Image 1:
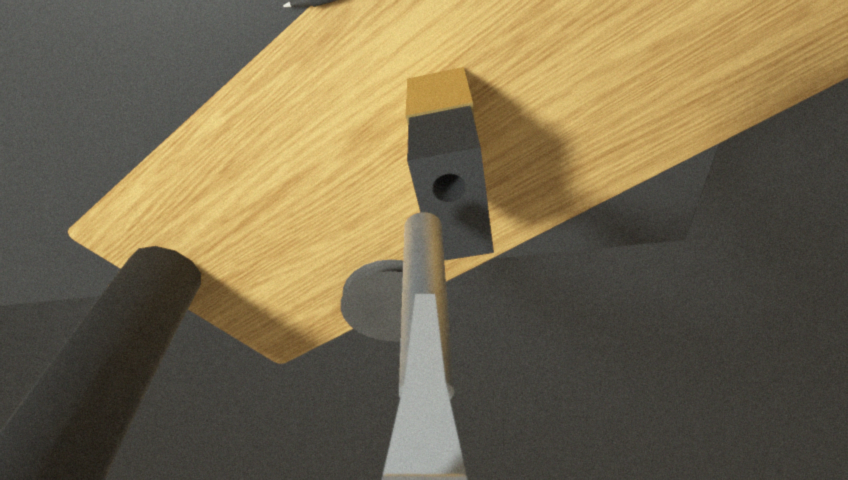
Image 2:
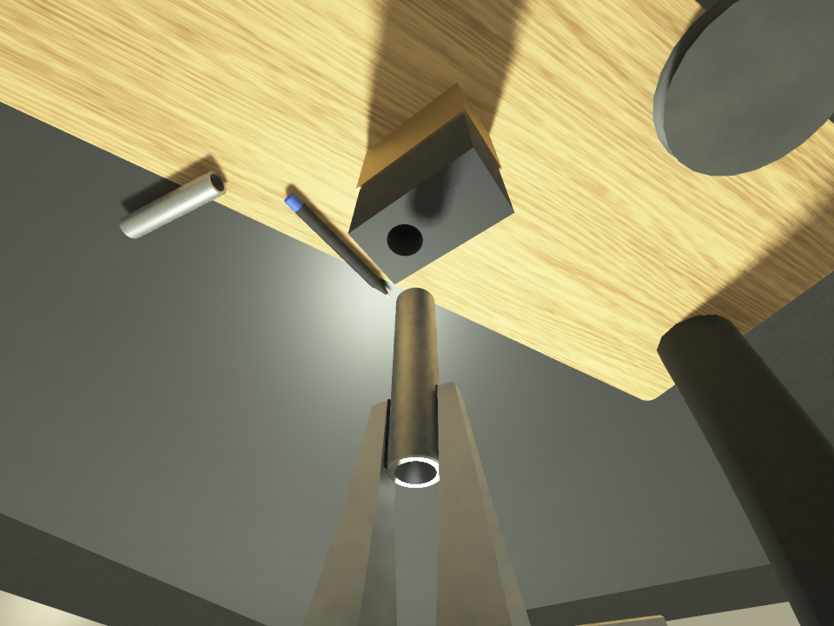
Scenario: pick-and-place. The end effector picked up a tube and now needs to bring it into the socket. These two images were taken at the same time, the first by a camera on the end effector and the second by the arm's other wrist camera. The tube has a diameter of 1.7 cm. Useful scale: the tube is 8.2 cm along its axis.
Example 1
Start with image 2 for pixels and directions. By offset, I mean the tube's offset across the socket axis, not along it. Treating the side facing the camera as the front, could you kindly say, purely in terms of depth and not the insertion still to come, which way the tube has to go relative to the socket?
Toward the front
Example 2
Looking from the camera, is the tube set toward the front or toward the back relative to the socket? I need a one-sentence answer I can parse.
It is set toward the back.
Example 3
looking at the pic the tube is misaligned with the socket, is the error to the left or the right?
to the right
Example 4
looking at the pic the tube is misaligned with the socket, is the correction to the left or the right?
to the left
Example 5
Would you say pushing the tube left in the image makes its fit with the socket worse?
No
